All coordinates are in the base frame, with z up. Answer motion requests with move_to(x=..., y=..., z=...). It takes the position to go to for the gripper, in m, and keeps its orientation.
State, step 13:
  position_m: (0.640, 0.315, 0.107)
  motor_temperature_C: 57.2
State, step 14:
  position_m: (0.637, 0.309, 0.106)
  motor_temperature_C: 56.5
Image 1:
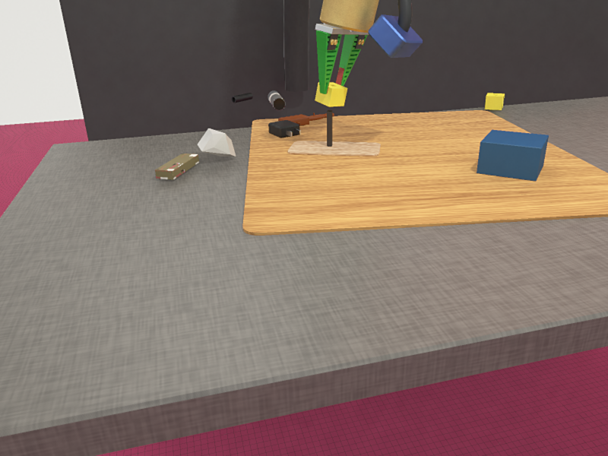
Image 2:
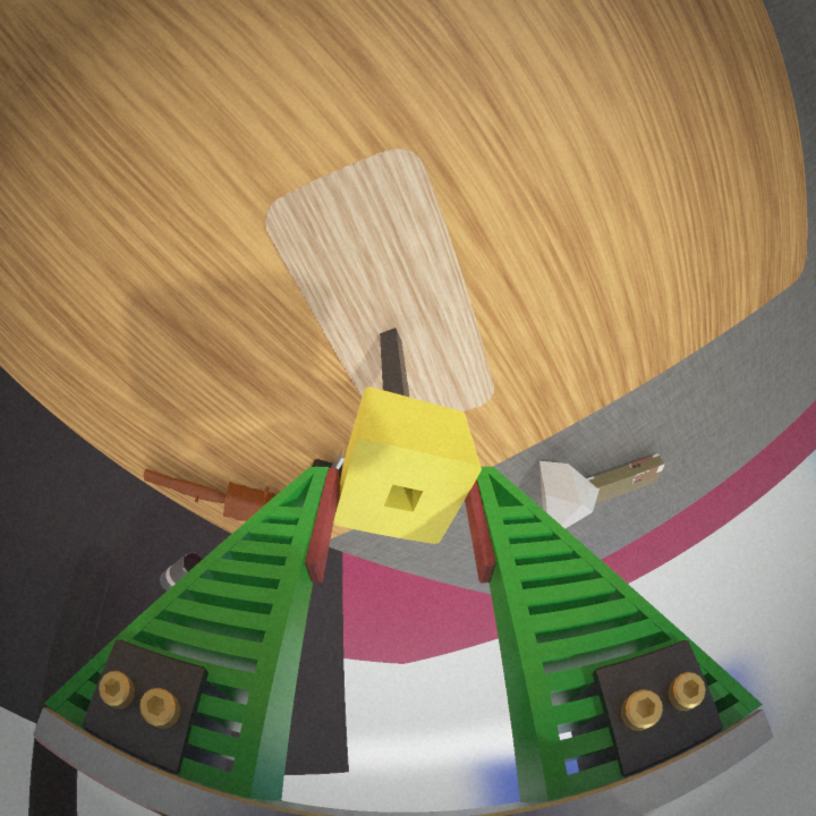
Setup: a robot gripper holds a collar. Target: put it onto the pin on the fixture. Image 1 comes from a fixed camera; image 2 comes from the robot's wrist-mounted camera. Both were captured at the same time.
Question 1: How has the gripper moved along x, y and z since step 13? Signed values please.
(-0.003, -0.006, -0.001)

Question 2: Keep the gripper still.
move_to(x=0.637, y=0.309, z=0.106)

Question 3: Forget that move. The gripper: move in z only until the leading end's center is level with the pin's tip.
move_to(x=0.637, y=0.309, z=0.098)

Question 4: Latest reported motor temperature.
56.5 C
